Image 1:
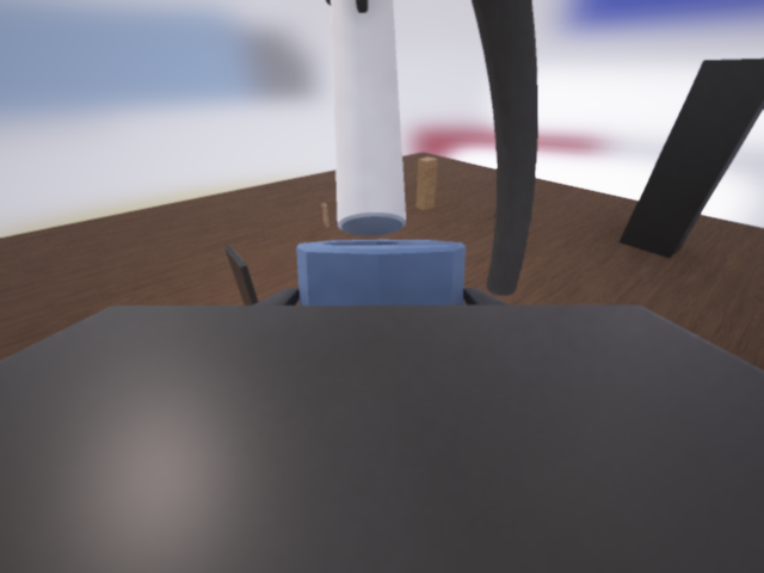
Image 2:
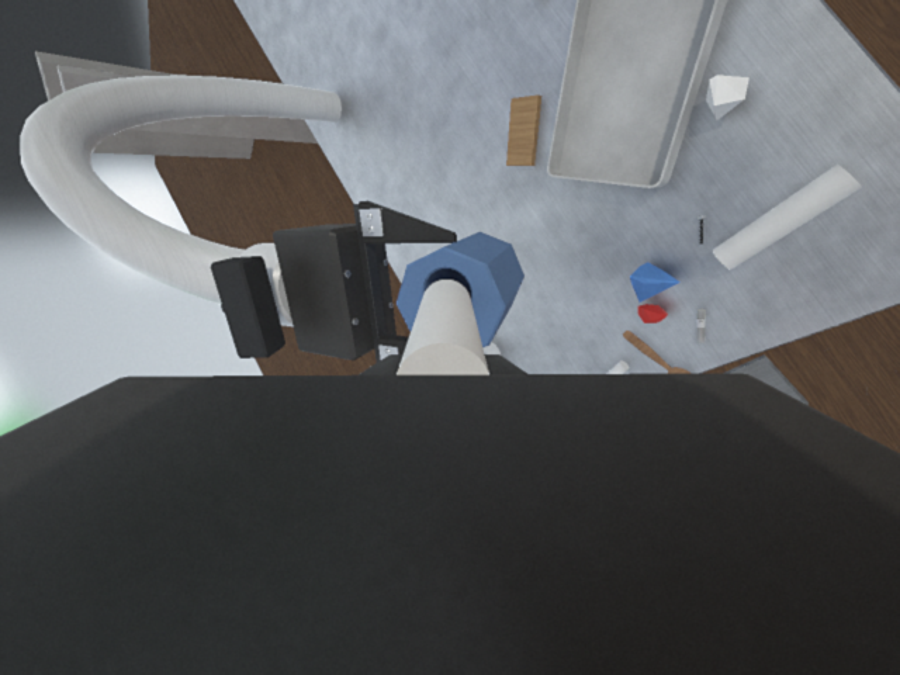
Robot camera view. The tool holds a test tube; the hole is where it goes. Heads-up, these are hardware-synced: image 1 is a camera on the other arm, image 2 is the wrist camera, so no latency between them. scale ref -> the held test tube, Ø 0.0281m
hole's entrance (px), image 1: [361, 243]
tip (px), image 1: [372, 227]
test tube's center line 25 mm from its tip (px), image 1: [369, 169]
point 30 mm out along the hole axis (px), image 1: [359, 165]
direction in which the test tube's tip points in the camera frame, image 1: [0.05, 0.99, -0.12]
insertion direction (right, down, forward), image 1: [0.01, 0.98, 0.19]
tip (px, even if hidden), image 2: [446, 303]
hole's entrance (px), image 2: [447, 293]
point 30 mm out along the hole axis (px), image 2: [428, 307]
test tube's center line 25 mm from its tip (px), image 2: [446, 314]
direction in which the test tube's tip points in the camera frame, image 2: [0.00, -0.31, 0.95]
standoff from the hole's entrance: 6.5 mm
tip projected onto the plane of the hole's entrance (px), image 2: [450, 300]
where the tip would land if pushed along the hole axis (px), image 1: [372, 242]
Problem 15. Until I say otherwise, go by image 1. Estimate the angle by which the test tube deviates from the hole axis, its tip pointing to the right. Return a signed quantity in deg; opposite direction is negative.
2
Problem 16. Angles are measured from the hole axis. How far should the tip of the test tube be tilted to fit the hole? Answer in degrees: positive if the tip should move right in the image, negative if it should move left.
-2°
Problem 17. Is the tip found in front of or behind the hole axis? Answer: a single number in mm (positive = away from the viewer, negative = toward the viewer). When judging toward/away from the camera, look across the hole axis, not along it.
1.3
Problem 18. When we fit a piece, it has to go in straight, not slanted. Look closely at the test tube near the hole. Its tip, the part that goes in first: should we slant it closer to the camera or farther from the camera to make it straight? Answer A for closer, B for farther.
B
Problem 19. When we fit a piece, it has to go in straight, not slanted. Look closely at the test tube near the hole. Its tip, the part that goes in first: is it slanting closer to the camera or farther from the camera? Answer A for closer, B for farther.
A
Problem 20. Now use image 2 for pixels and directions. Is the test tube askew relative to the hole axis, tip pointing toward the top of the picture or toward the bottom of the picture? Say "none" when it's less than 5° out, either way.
none
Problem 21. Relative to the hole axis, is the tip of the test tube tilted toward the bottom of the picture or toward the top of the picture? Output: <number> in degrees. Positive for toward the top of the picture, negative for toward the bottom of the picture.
-4
